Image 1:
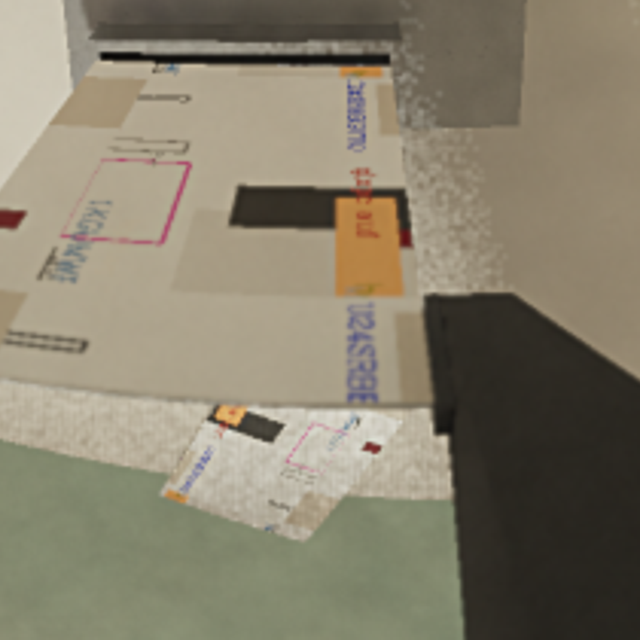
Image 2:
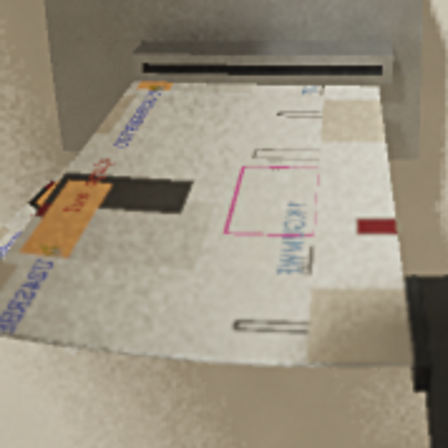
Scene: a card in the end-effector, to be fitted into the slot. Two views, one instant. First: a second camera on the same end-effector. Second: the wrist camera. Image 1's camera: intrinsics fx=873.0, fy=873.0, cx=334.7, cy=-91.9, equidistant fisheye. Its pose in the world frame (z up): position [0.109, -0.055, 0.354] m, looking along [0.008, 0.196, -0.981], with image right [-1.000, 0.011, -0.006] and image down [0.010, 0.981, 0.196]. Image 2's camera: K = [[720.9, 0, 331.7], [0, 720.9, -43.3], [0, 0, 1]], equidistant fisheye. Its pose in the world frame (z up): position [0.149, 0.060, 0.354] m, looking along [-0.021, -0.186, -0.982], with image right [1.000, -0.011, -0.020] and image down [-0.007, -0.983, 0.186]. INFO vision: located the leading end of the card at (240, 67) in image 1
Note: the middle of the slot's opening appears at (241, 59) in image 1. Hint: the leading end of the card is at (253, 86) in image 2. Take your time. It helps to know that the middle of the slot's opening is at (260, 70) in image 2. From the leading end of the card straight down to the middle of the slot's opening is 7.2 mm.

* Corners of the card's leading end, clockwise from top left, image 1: (103, 60), (383, 66), (382, 71), (103, 65)
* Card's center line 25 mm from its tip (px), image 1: (221, 126)
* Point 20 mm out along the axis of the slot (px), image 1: (229, 102)
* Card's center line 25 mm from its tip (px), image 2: (238, 134)
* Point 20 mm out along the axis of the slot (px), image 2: (248, 103)
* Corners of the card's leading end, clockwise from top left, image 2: (140, 81), (371, 85), (371, 89), (140, 84)
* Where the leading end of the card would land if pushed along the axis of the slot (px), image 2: (257, 75)
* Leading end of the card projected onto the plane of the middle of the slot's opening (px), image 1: (244, 53)
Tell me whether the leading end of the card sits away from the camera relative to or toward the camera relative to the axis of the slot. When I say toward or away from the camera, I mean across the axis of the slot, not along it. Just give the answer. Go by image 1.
Toward
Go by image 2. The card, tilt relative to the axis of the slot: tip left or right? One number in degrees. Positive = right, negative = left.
0
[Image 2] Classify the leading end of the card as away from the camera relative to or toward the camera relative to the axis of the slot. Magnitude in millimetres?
Away, 1.4 mm
